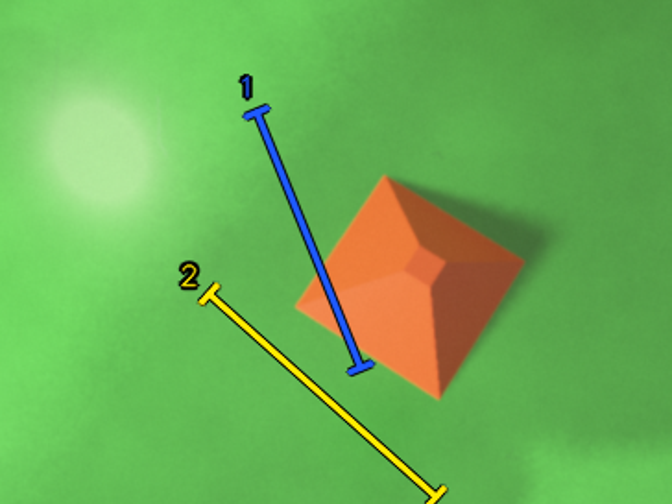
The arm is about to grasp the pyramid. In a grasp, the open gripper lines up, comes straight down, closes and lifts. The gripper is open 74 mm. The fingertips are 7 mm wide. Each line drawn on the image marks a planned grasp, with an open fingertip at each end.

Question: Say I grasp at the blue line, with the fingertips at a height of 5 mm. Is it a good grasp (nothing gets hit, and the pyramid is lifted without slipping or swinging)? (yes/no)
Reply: no
